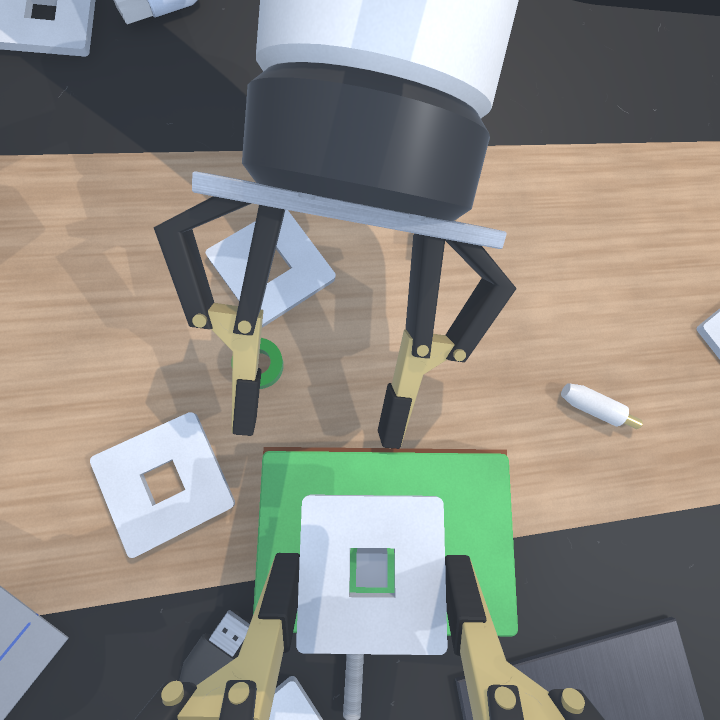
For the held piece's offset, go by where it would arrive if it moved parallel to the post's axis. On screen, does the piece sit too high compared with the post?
Yes
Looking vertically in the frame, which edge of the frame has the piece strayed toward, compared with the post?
The top edge
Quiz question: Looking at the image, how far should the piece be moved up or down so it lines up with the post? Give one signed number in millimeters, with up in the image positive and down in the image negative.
-1.1 mm
